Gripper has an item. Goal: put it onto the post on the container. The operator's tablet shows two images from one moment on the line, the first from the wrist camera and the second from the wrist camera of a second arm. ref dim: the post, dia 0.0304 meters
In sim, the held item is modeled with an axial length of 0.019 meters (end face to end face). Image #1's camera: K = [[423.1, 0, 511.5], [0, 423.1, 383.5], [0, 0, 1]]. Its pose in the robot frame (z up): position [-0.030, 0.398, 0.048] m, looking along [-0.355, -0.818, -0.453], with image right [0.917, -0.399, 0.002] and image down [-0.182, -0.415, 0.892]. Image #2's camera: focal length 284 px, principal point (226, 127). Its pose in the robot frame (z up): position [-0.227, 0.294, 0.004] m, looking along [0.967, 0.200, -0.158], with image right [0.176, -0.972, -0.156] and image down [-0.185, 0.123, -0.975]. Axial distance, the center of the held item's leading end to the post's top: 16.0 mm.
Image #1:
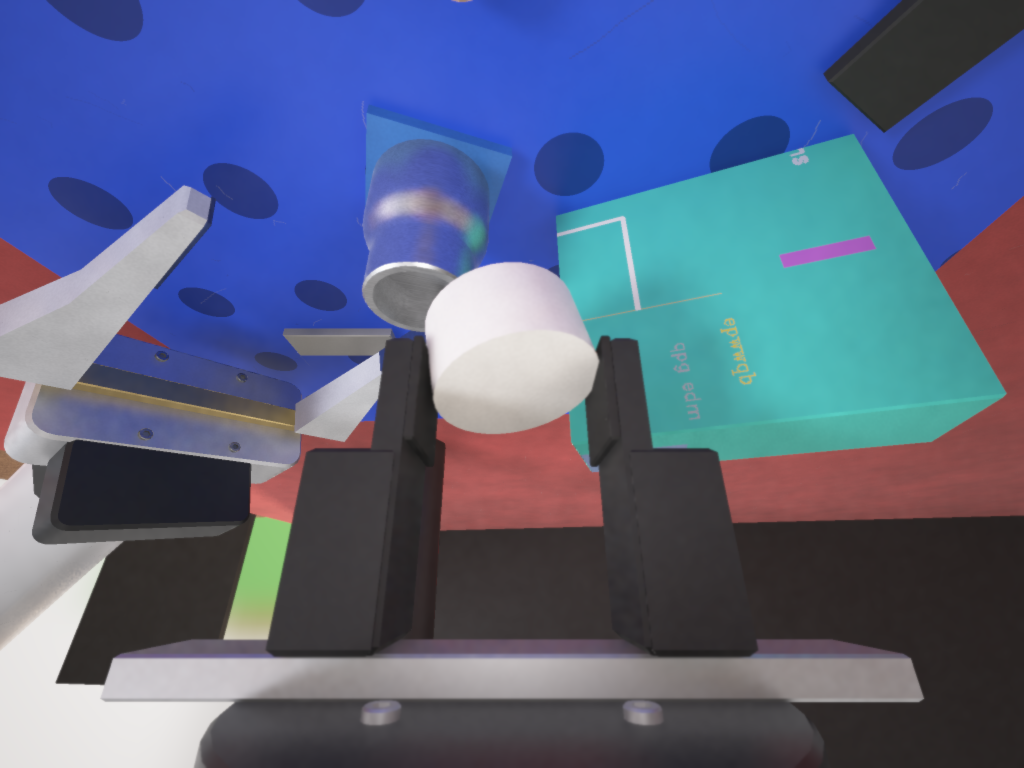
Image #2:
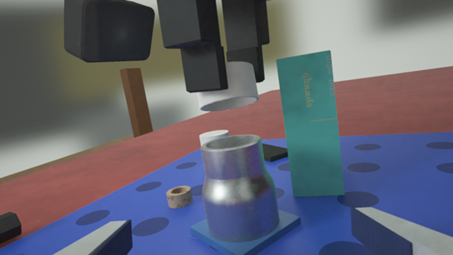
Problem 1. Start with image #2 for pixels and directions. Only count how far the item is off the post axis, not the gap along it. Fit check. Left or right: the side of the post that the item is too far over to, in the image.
Right
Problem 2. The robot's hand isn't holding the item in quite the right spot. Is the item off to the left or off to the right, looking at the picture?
It's off to the right.
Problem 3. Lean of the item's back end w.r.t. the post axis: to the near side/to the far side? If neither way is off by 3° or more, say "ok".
Far side
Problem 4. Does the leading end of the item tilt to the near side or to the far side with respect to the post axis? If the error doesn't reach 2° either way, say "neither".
Near side
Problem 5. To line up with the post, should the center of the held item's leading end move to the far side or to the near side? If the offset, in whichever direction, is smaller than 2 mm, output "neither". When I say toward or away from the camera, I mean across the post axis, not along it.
Near side
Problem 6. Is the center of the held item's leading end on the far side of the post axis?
Yes
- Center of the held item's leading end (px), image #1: (500, 323)
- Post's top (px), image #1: (419, 302)
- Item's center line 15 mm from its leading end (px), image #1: (514, 373)
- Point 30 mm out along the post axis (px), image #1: (407, 401)
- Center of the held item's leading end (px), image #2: (229, 104)
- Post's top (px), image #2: (230, 141)
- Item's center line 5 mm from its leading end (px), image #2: (228, 96)
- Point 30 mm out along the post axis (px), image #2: (221, 81)
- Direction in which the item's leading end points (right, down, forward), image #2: [0.17, 0.98, -0.10]
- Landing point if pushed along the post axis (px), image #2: (233, 131)
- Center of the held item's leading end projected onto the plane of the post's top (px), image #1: (501, 270)
